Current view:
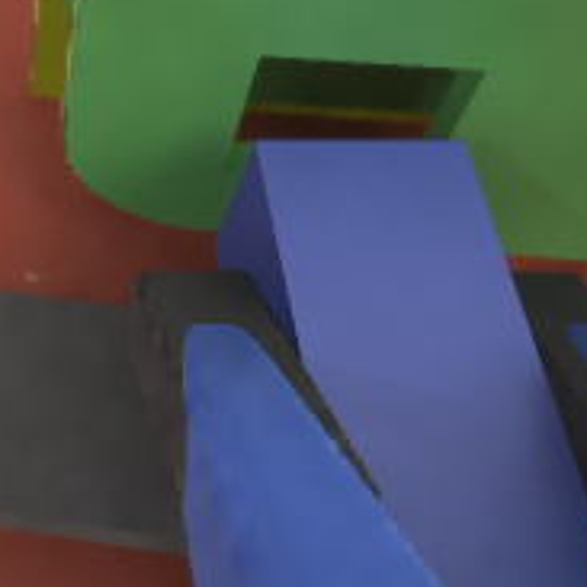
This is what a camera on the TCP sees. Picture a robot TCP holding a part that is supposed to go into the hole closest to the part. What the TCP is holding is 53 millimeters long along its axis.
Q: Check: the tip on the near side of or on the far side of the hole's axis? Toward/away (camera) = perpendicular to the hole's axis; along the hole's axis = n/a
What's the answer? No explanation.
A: far side

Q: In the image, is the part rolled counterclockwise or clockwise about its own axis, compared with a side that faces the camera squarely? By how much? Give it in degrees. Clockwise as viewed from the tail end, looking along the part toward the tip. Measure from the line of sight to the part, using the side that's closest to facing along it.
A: clockwise, 21.8°

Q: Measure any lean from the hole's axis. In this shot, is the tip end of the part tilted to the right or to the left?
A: It's tilted to the left.

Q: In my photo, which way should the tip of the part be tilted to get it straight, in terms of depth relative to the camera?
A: Away from the camera

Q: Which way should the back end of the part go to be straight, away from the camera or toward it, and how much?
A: Toward the camera, 2.7 degrees.
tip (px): (330, 191)
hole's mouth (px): (344, 126)
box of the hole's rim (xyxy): [222, 55, 486, 188]
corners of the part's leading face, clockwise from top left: (254, 137), (463, 137), (398, 239), (213, 239)
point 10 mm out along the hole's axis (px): (358, 215)
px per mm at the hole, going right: 10.9
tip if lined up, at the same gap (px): (350, 159)
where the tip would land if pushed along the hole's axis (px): (326, 159)
